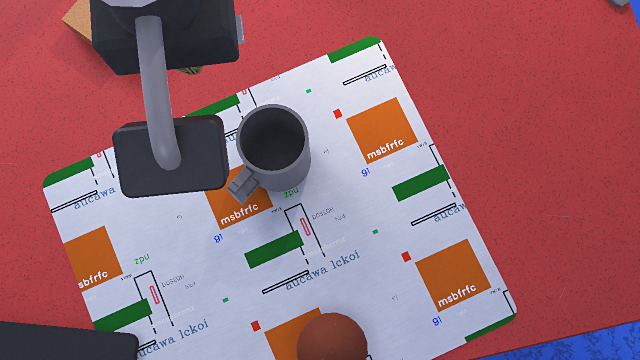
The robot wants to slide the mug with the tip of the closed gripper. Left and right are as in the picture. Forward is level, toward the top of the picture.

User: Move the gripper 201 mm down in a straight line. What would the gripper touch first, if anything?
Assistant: The mug
